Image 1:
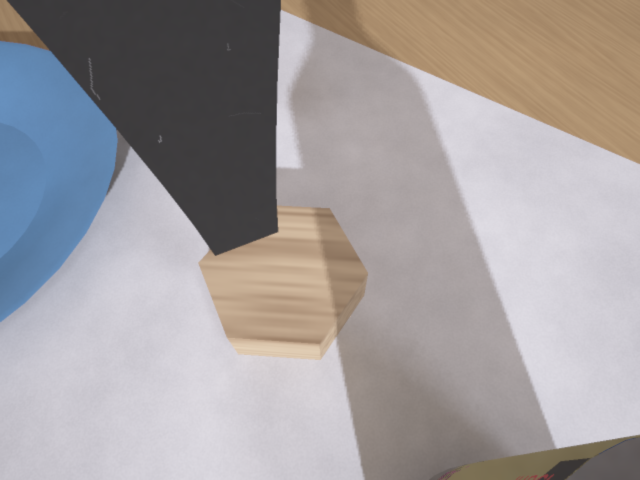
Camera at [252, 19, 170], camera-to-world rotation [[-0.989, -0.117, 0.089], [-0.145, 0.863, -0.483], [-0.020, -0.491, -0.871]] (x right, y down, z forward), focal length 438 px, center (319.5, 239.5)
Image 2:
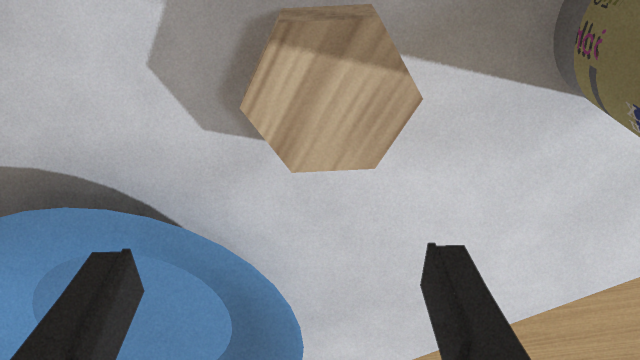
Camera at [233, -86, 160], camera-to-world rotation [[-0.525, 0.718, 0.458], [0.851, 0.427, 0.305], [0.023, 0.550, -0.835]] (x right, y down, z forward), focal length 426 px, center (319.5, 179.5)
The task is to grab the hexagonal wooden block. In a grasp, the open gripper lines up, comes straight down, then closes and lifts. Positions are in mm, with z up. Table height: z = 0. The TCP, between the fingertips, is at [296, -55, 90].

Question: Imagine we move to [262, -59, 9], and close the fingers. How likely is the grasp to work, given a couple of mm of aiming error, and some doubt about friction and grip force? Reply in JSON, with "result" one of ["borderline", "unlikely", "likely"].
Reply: {"result": "borderline"}

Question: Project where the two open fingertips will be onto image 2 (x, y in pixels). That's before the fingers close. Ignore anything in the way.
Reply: [238, 36] and [425, 34]

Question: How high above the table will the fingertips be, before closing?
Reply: 9 mm

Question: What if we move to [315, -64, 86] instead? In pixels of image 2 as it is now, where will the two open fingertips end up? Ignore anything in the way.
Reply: [81, 293] and [343, 288]

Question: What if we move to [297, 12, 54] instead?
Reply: [362, 266] and [549, 263]

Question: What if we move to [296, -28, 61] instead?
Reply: [257, 232] and [470, 228]

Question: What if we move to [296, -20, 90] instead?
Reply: [276, 320] and [531, 315]

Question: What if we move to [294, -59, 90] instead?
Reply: [126, 258] and [417, 252]
